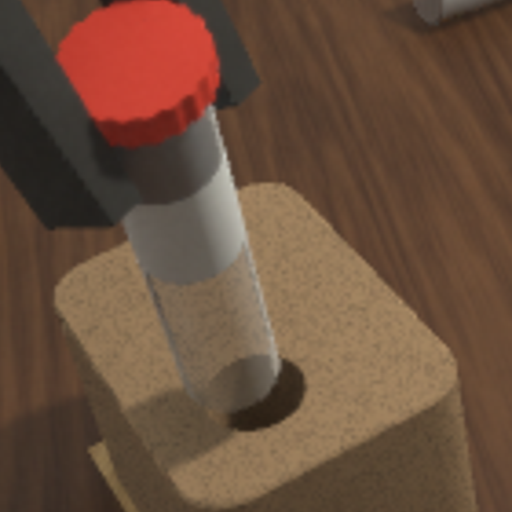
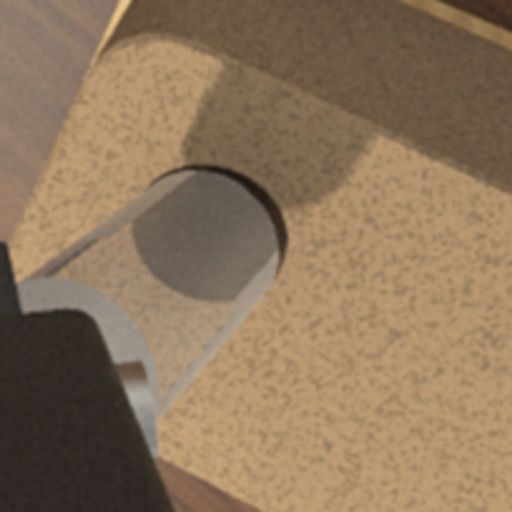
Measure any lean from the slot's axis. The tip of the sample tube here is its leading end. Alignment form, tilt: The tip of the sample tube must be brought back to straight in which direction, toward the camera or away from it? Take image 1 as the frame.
The tip must be brought back 14.2° toward the camera.
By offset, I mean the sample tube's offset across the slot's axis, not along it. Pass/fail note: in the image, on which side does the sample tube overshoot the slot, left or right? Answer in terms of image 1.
Left
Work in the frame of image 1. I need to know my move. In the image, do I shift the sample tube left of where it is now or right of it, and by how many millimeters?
Right of it, 3.6 mm
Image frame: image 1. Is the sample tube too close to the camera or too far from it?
Too close
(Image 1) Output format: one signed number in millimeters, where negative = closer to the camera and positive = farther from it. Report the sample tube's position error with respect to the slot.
-2.1
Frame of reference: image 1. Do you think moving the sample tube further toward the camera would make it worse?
Yes
